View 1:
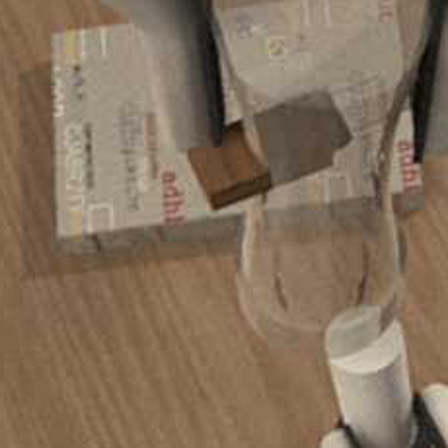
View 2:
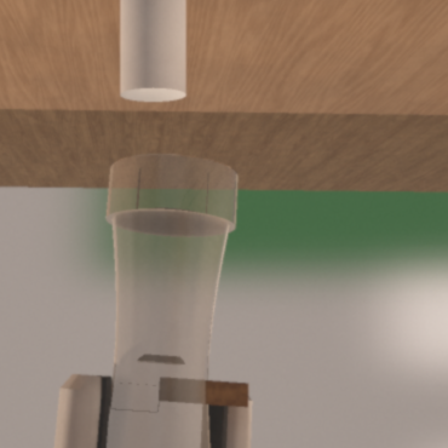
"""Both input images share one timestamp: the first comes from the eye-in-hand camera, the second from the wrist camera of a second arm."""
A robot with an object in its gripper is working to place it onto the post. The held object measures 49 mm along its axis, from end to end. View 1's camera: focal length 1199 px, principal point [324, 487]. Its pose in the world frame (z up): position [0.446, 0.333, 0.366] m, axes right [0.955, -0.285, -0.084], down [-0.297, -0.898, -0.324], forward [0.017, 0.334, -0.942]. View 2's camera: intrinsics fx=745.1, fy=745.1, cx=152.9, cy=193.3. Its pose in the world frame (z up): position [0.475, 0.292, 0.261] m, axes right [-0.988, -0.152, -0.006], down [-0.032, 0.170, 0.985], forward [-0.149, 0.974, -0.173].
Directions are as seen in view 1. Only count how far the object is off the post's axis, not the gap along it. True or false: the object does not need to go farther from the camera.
True

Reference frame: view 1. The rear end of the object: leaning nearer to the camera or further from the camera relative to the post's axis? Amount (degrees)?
nearer, 9 deg

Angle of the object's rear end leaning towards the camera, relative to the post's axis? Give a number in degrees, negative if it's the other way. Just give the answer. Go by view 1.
9

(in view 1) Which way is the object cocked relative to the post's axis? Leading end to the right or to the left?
left

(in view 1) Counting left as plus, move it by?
-3.8 mm

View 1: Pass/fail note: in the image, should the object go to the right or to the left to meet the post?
To the right
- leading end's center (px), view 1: [320, 285]
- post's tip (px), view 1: [363, 339]
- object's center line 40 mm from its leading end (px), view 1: [320, 81]
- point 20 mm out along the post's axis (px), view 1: [345, 248]
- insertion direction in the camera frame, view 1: [0.13, 0.40, 0.91]
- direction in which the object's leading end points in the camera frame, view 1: [0.00, 0.29, 0.96]
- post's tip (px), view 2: [153, 95]
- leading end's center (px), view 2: [174, 172]
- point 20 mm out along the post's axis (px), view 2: [153, 226]
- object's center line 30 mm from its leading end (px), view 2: [160, 370]
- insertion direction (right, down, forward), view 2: [0.00, -1.00, 0.07]
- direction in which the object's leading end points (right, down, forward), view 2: [0.07, -0.97, 0.24]
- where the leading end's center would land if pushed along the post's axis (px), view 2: [173, 98]
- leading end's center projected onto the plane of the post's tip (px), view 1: [332, 335]

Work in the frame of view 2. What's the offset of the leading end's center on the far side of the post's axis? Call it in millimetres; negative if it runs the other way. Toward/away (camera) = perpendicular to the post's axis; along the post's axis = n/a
2.6
